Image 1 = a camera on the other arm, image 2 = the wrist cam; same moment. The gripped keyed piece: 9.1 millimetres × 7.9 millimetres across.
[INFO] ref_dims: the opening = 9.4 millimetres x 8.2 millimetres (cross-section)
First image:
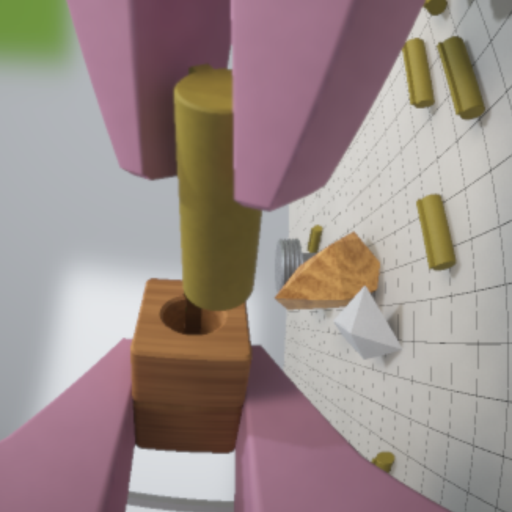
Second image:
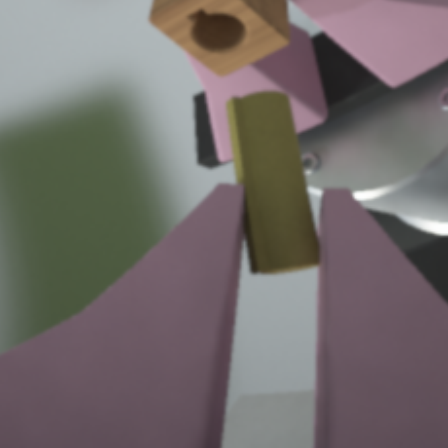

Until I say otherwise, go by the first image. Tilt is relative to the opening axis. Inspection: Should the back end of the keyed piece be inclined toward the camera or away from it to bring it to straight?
The back end should be inclined 15.9° away from the camera.
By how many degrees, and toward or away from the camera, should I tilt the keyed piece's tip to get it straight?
15.9 degrees, toward the camera.
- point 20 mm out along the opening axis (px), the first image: [200, 183]
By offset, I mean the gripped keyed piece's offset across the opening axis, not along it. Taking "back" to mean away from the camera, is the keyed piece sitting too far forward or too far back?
too far forward
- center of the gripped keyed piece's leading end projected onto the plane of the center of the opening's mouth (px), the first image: [212, 347]
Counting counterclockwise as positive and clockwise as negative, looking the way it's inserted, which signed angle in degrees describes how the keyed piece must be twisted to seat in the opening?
-23.7°
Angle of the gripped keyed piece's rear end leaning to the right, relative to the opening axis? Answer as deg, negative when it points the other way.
-2.1
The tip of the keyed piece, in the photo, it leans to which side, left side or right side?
right
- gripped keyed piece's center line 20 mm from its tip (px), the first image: [222, 137]
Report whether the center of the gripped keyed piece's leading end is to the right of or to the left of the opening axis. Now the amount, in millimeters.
right, 3 mm
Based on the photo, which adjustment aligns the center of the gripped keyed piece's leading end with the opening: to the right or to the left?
left
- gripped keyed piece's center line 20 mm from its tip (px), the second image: [285, 235]
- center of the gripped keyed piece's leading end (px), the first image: [218, 284]
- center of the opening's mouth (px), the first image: [193, 314]
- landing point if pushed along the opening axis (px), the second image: [260, 49]
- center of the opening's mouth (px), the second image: [219, 33]
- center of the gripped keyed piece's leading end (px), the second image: [261, 101]
